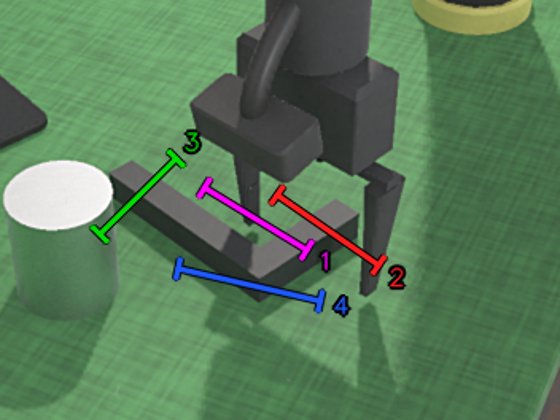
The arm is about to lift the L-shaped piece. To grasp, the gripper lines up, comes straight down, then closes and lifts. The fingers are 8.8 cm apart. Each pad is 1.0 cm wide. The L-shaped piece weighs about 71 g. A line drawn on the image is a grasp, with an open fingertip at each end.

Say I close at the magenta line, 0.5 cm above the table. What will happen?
A finger hits the L-shaped piece on the way in.
